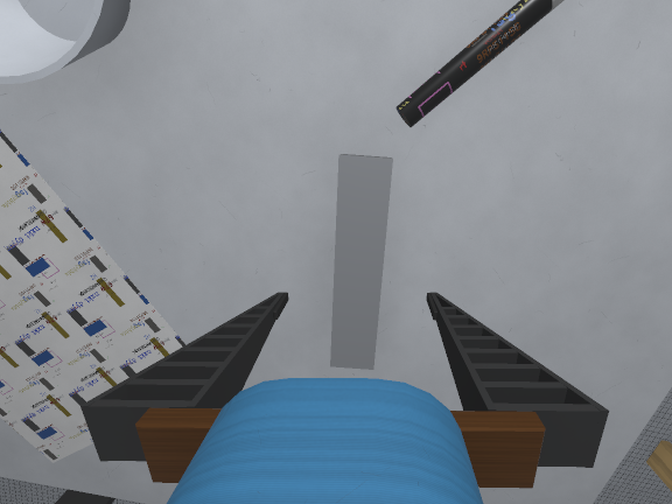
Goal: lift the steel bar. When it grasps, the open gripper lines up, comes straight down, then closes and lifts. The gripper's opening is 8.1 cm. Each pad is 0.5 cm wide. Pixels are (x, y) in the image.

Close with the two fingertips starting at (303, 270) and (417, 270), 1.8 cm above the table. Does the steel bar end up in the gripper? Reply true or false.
true
